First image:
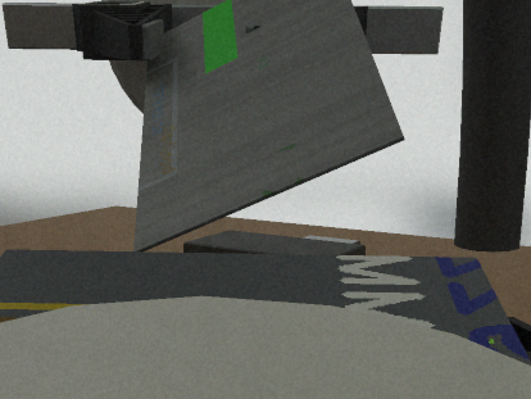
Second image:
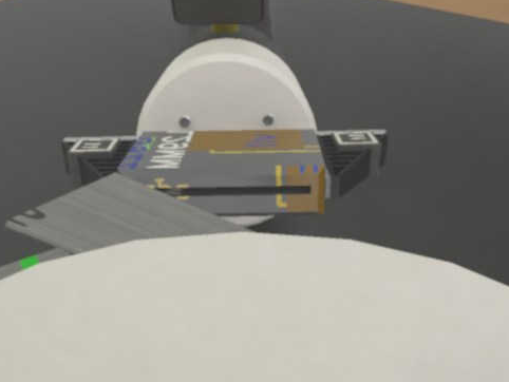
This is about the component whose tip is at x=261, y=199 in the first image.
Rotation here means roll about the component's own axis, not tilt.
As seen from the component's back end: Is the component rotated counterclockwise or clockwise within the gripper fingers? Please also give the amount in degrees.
25° clockwise
